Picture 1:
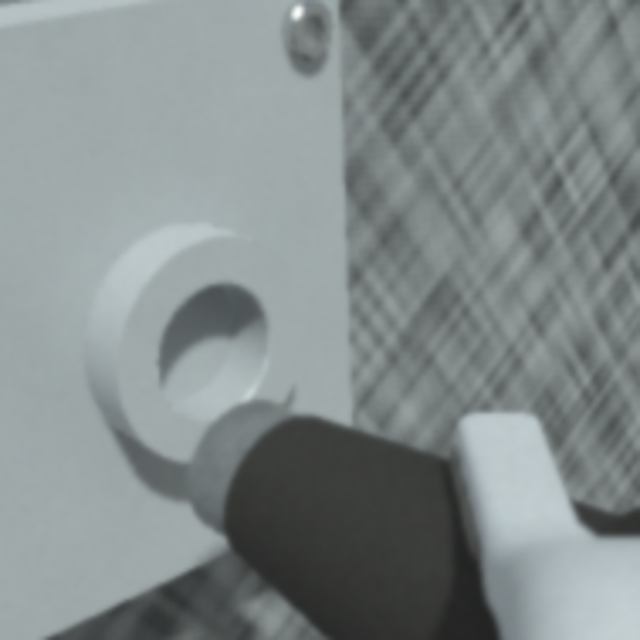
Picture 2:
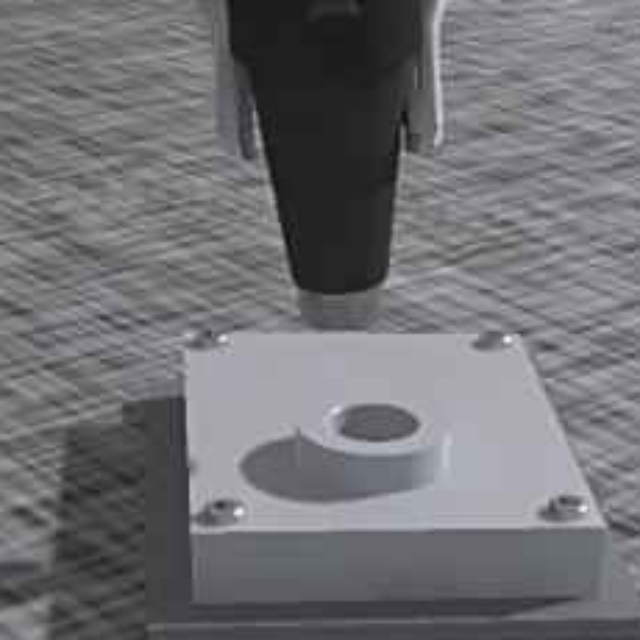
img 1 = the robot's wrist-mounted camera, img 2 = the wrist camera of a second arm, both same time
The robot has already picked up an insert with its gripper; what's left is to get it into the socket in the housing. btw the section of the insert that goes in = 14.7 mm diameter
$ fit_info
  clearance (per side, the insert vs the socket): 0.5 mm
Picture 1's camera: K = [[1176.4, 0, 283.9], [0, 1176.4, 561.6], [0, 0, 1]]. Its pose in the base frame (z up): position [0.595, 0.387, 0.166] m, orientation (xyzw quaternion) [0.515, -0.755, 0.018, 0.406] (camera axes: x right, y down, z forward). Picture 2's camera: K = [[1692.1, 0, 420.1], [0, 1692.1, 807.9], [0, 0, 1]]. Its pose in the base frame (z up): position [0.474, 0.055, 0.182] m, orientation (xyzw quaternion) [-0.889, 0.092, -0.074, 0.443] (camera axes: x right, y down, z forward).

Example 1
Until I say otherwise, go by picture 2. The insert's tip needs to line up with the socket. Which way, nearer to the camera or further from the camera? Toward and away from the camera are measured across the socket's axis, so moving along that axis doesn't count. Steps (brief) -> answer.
Picture 2: tip at [342, 314], socket at [372, 422]
Picture 1: tip at [239, 463], socket at [216, 353]
Let g be the gap along the axis, d the offset away from picture 2's camera, and s the offset to the right in picture 2
s ≈ -5.8 mm
In picture 2 it looks 17.7 mm out along the axis: 0.91 g + 0.4 d = 17.7
In picture 1 it looks 6.8 mm out along the axis: 0.65 g - 0.66 d - 0.39 s = 6.8
Solving: g = 15.7 mm, d = 8.6 mm
Answer: nearer

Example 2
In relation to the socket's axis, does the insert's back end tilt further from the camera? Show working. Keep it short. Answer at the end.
If it were straight, the insert would be seen about 70° from end-on
It's seen about 66° from end-on
Its back end leans 70 - 66 = 4° nearer to the camera, so its tip points further from the camera
Answer: no

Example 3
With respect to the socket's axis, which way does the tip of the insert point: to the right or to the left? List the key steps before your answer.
Tip at [342, 314]
30 mm back along its center line: [331, 134]
If it were straight, that would be at [346, 131]
The difference has a component of 14.3 px to the left
At about 6.28 px/mm, that's 14.3 / 6.28 = 2.3 mm
Its back end leans asin(2.3 / 30) = 4° that way, so its tip points to the right
Answer: right
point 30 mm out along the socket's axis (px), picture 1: [398, 437]
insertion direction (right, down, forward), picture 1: [-0.63, -0.39, 0.67]
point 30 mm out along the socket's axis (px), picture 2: [379, 248]
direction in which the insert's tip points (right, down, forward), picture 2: [0.02, 0.76, 0.65]
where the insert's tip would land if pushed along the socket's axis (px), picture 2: [340, 400]
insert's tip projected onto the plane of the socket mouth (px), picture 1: [155, 417]

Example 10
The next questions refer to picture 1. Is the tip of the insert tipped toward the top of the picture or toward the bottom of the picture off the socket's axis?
up

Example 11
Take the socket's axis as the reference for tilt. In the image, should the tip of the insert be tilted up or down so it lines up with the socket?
down
